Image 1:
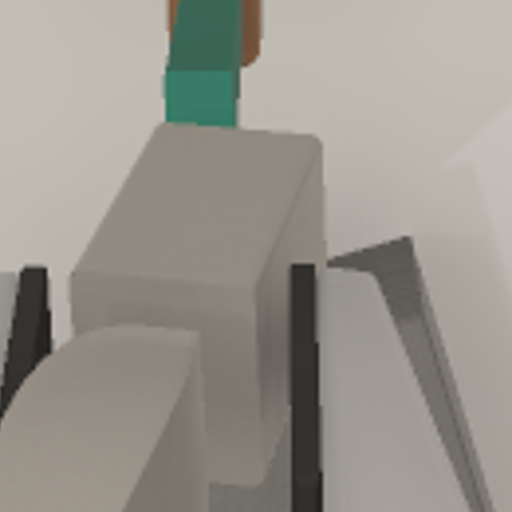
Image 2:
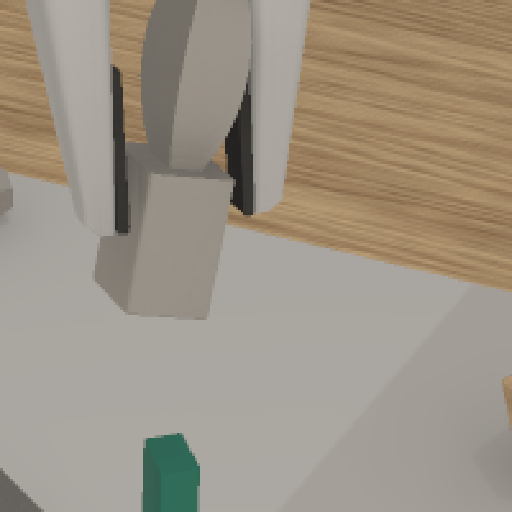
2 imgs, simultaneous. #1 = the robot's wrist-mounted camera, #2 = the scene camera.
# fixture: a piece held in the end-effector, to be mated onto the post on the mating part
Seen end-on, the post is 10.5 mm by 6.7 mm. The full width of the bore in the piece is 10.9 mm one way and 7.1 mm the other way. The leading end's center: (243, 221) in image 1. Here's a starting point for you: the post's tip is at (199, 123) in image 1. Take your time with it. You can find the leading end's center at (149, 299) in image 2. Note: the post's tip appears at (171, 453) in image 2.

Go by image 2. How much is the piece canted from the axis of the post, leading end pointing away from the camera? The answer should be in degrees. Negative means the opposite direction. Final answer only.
-18
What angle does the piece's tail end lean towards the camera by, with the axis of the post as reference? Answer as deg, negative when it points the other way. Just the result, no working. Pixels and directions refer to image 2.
-18
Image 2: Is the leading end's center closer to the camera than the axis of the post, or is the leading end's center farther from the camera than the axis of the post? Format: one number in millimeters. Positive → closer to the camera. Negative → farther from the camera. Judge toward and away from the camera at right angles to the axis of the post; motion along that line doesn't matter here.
1.5
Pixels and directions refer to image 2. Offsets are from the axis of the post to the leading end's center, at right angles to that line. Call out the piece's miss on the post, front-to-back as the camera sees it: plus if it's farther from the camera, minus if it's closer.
-1.5 mm
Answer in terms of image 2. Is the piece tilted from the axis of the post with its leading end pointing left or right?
left
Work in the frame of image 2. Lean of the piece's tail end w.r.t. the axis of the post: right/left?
right
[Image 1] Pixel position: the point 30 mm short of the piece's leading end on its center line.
(142, 431)
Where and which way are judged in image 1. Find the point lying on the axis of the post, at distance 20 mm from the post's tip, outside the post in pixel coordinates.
(192, 181)
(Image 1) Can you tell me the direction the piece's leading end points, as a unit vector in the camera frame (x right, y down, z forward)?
[0.22, -0.43, 0.88]
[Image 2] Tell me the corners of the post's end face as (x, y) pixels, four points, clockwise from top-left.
(143, 439), (181, 432), (200, 468), (162, 475)
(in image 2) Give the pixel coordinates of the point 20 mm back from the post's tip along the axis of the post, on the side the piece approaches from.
(175, 355)
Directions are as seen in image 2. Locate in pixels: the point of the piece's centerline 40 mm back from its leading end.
(194, 62)
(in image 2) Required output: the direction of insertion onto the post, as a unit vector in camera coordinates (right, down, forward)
[-0.05, 0.86, 0.50]
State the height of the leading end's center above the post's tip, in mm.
31.9 mm
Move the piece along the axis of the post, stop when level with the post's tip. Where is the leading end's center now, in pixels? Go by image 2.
(144, 458)
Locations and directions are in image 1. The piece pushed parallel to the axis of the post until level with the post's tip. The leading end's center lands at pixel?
(247, 122)
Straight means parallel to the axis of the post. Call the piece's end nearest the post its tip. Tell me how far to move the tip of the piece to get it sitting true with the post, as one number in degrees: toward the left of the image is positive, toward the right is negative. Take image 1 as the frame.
12°
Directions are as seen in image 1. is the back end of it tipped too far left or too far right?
left
